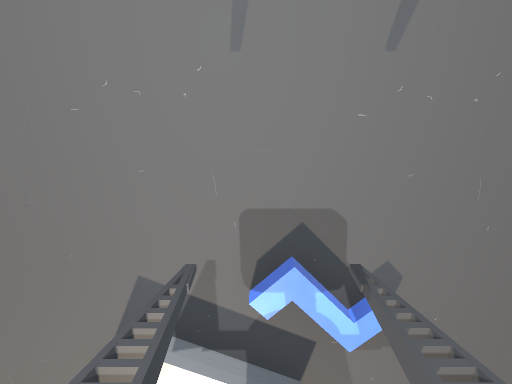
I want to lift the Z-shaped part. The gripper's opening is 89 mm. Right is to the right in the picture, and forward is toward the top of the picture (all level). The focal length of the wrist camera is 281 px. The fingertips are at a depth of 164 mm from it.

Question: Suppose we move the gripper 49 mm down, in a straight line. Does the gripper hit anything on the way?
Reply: No

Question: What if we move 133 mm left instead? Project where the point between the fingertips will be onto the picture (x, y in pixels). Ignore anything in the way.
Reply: (44, 267)

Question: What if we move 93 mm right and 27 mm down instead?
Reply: (408, 244)

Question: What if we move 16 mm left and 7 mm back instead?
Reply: (245, 277)

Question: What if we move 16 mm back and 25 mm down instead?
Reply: (270, 267)

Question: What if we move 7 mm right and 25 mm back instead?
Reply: (283, 303)

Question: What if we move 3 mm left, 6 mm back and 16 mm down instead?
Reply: (266, 261)

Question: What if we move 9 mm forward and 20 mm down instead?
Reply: (271, 237)

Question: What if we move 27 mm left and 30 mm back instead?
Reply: (228, 309)
